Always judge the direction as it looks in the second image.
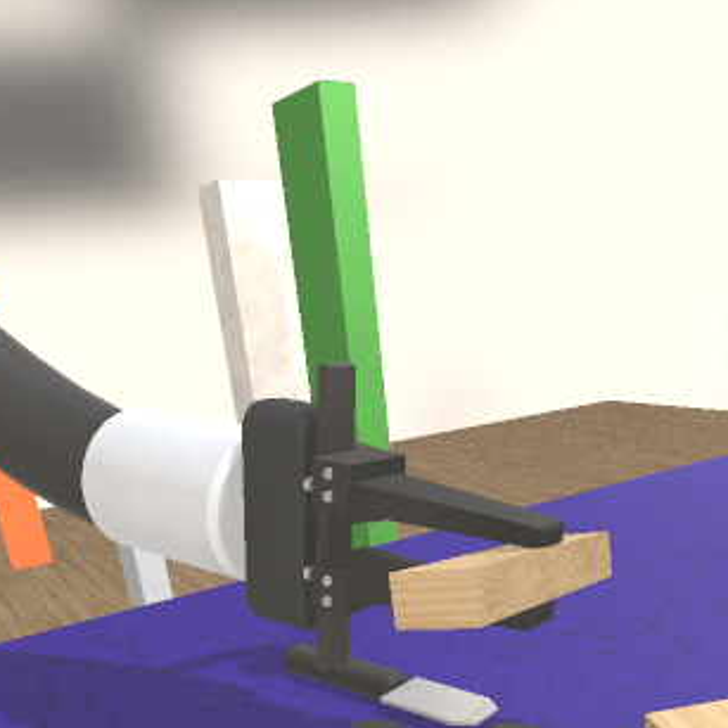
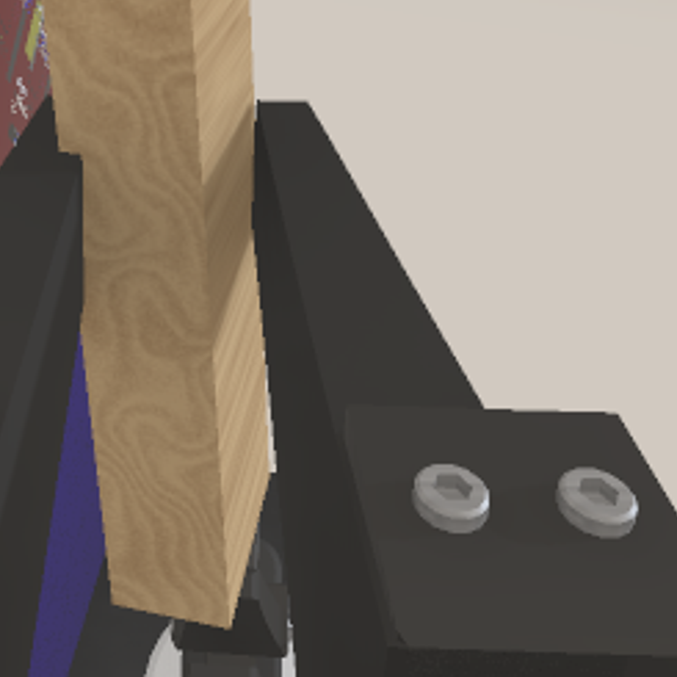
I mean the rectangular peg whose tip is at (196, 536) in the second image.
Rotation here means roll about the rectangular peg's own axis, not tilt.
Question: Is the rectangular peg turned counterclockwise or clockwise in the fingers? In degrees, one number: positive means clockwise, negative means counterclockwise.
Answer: 15
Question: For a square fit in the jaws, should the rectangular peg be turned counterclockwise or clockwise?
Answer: counterclockwise
